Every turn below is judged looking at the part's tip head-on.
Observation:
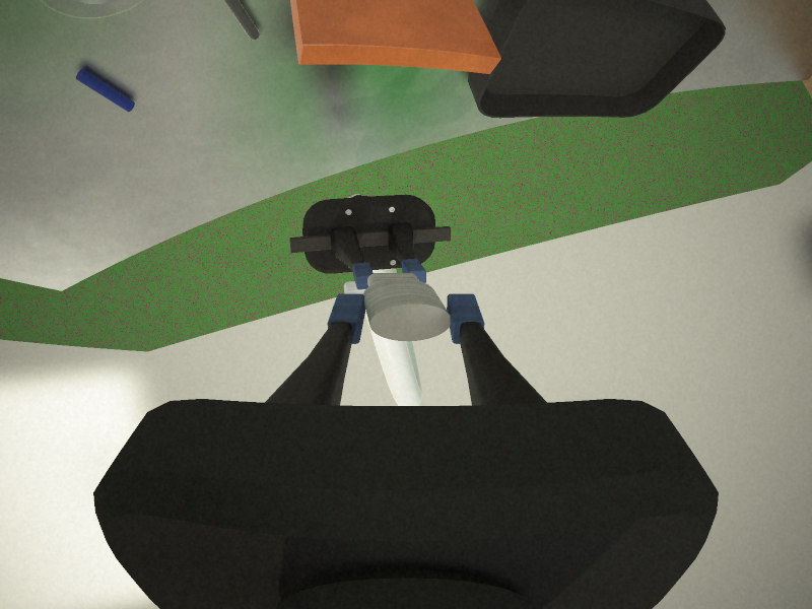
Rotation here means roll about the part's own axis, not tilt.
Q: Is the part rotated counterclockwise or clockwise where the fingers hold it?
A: counterclockwise
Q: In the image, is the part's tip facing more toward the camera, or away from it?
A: away
